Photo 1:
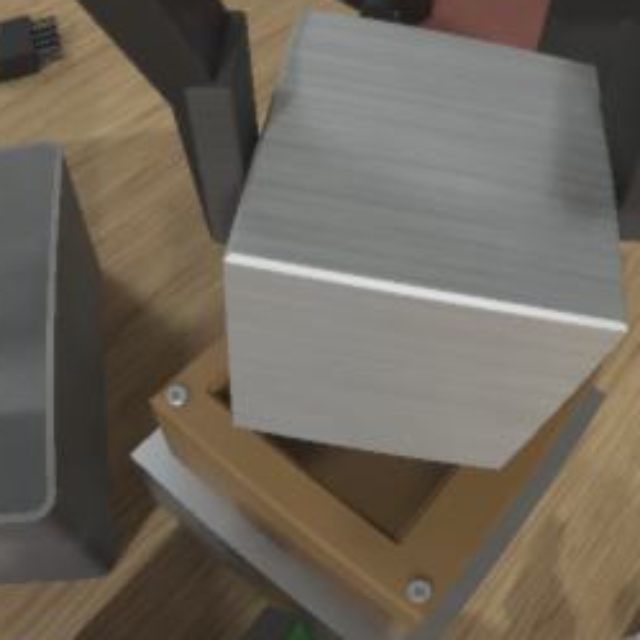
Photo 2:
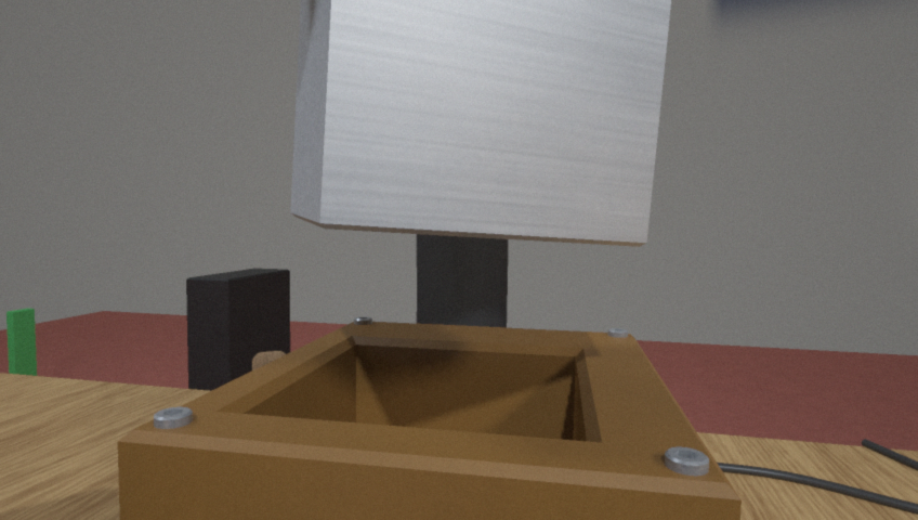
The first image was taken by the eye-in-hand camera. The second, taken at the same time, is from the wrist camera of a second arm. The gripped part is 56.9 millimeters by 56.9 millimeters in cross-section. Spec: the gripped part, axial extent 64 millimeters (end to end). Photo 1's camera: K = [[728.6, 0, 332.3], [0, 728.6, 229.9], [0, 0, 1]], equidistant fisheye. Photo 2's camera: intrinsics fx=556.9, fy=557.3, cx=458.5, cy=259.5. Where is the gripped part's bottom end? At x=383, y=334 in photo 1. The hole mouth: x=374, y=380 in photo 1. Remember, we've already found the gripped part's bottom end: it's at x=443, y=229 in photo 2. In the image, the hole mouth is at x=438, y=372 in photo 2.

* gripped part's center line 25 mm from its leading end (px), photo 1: x=402, y=275
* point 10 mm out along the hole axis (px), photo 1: x=378, y=362
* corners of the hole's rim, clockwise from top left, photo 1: x=213, y=389, x=356, y=251, x=526, y=366, x=396, y=535
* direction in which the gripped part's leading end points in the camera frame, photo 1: [-0.10, 0.58, 0.81]
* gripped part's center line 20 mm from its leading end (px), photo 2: x=450, y=131
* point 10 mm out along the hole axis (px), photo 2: x=439, y=327
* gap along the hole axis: 31 mm
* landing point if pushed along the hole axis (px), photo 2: x=441, y=378
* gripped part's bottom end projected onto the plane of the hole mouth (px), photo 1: x=370, y=393
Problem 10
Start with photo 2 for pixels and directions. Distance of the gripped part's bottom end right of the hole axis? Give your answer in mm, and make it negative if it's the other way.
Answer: 1
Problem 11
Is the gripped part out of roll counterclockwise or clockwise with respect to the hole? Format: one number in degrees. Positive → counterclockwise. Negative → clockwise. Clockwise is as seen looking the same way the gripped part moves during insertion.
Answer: 30.9
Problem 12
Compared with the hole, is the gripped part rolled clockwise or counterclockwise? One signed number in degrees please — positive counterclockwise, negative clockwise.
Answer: 30.9
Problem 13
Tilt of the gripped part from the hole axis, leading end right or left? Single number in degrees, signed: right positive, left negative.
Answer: -3.3
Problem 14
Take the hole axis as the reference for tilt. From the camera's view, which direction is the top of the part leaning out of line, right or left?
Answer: Right
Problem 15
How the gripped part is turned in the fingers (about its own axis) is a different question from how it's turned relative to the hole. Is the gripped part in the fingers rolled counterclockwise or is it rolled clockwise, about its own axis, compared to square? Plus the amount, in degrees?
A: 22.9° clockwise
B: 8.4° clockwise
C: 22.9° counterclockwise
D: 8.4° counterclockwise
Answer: B
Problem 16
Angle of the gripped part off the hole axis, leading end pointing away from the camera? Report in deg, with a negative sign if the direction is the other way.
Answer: 0.9
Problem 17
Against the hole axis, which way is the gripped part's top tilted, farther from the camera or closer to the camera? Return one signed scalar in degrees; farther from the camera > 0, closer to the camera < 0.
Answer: -0.9
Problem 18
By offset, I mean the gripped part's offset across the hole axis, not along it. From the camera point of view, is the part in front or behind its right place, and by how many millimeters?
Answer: In front, 4 mm
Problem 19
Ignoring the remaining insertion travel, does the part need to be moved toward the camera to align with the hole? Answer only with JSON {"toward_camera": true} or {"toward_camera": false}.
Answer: {"toward_camera": false}
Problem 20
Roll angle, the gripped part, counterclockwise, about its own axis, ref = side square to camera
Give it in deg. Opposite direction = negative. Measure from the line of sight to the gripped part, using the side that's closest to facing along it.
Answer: 19.3
